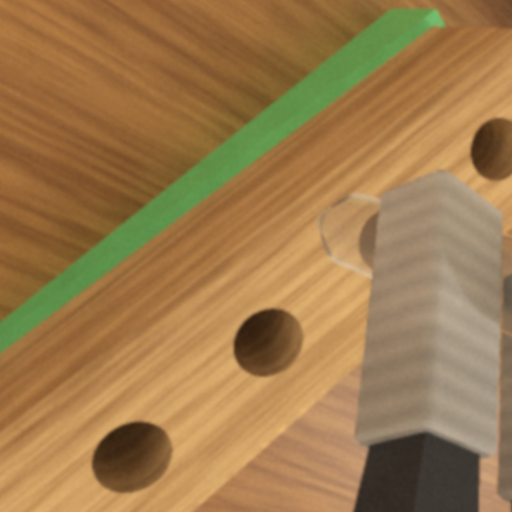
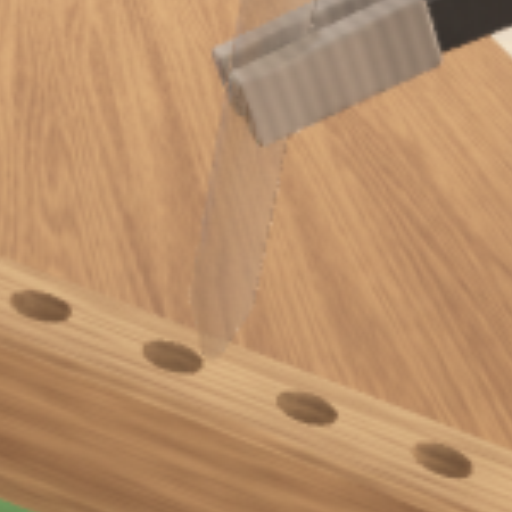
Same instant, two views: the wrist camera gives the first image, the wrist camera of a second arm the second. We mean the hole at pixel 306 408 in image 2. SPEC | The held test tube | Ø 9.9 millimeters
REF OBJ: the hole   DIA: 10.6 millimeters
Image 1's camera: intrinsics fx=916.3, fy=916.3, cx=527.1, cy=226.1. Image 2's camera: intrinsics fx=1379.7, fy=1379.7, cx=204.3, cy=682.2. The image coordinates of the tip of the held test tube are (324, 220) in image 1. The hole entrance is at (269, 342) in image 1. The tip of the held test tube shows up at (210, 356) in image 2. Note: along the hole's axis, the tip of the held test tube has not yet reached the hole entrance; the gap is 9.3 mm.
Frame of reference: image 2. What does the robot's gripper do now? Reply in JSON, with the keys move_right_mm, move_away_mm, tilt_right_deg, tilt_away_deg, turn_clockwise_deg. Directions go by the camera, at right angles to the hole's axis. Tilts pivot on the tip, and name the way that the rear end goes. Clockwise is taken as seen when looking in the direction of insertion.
{"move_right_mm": 17.1, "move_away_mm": 11.5, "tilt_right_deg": 5, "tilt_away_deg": -3, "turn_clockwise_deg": 0}
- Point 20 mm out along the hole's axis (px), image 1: (319, 387)
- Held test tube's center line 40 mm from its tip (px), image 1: (500, 280)
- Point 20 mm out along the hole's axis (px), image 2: (344, 297)
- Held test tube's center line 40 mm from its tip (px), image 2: (262, 85)
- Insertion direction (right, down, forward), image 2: [-0.25, 0.73, 0.63]
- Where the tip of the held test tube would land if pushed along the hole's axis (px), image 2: (195, 408)
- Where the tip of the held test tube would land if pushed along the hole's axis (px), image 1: (300, 208)
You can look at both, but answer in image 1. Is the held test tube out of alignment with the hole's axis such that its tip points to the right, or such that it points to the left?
Left
